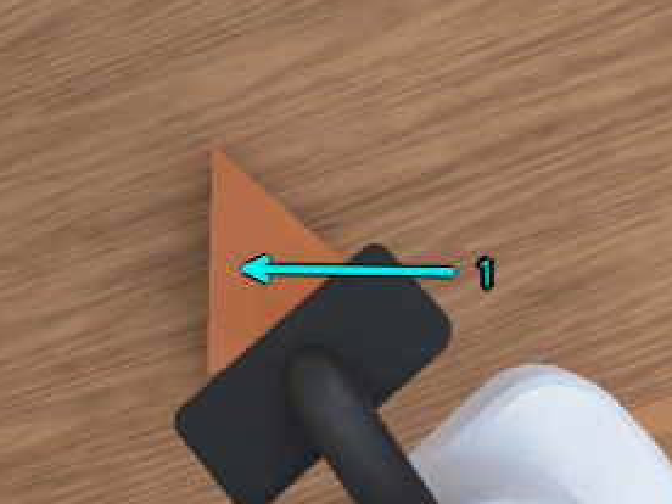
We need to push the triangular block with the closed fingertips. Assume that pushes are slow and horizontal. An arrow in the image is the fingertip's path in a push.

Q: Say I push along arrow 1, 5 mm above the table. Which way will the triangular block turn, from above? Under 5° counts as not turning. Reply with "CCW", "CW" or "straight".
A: CW
